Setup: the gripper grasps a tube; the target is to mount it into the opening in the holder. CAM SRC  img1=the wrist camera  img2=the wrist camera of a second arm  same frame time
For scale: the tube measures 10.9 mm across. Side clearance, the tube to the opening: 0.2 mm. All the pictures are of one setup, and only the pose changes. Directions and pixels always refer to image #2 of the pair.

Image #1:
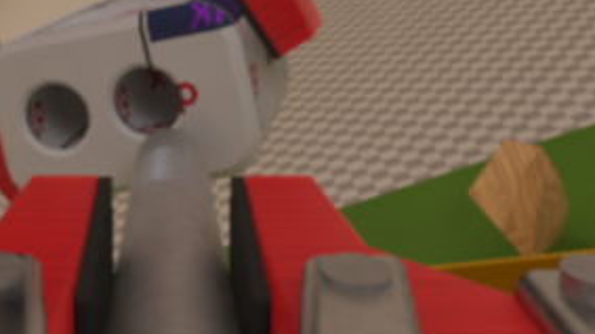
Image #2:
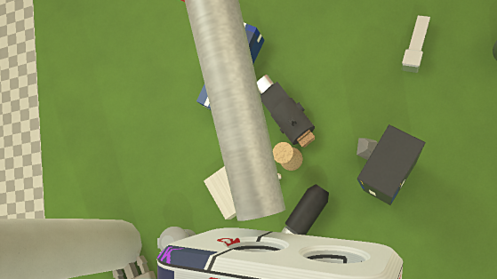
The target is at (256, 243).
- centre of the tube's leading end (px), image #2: (261, 214)

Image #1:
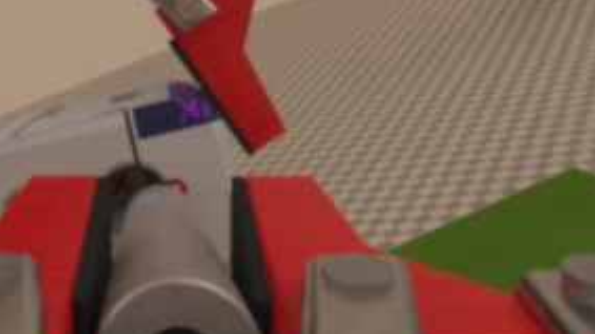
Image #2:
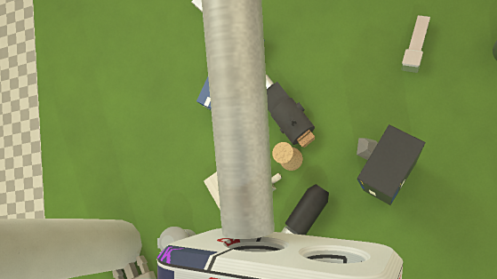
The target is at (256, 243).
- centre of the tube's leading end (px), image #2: (248, 231)

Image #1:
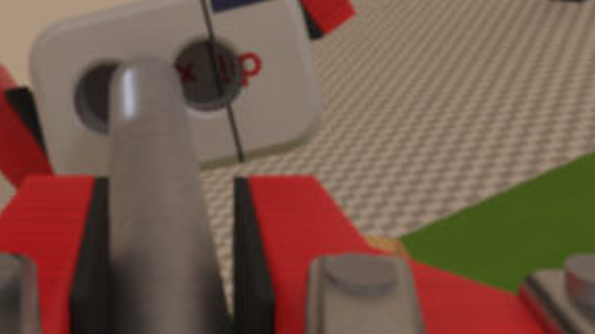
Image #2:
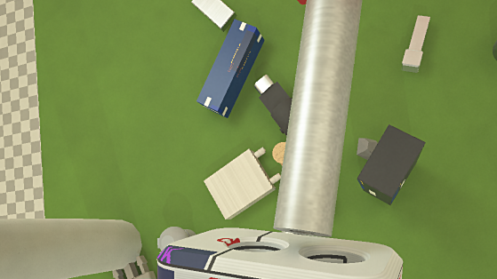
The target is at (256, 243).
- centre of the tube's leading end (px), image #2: (302, 232)

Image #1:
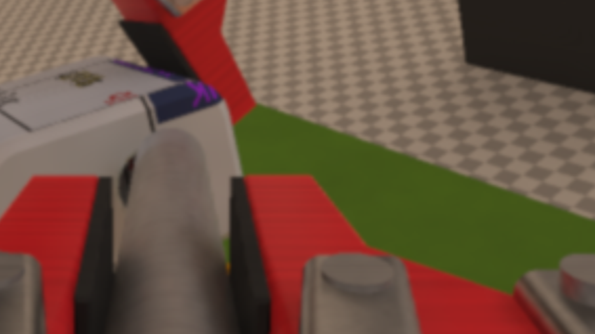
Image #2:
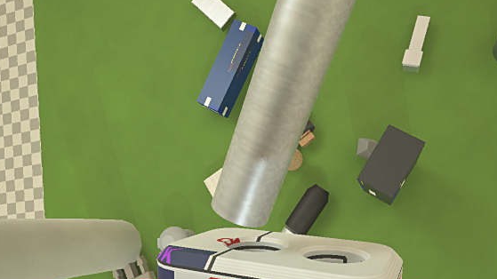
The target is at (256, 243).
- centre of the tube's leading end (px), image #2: (239, 211)

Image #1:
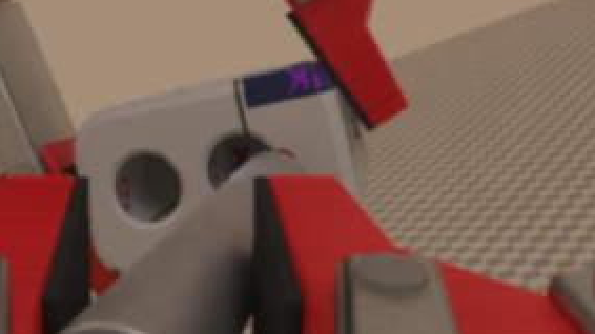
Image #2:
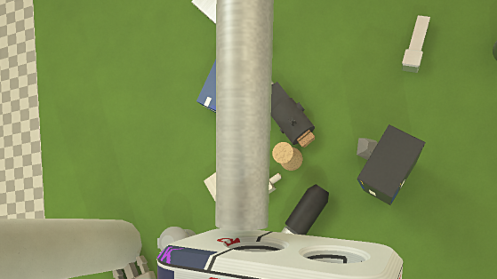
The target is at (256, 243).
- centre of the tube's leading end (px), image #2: (242, 225)

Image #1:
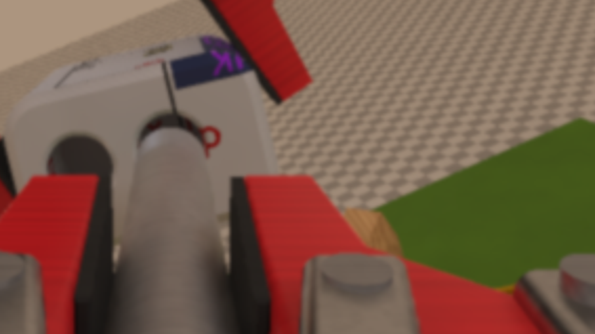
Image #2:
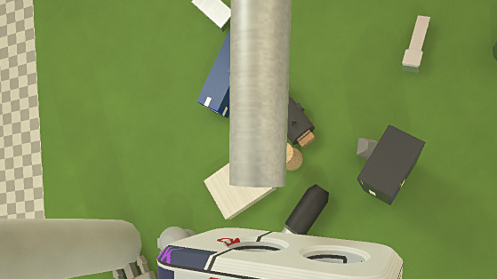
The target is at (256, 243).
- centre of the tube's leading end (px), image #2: (257, 185)
